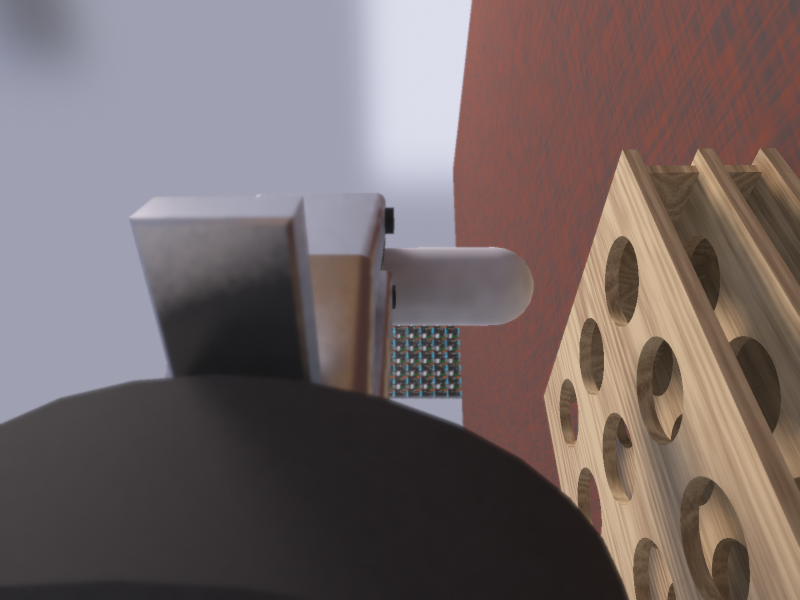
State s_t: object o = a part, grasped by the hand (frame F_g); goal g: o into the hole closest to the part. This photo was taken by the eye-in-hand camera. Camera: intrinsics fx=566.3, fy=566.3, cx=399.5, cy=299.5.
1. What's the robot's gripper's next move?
It's lined up and straight, so guide it straight in.
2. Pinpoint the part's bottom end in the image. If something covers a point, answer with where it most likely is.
[531, 286]
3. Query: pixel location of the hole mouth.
[620, 281]
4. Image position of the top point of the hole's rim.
[620, 236]
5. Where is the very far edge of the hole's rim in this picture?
[604, 282]
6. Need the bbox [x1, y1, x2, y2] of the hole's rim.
[604, 236, 638, 327]
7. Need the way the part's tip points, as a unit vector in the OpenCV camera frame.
[1.00, -0.01, -0.02]
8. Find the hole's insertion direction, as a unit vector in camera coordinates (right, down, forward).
[1.00, 0.00, -0.02]
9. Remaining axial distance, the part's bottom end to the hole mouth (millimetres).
22.1 mm
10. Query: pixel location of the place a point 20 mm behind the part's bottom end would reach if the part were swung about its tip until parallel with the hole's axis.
[452, 286]
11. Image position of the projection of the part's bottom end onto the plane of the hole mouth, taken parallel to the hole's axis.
[619, 285]
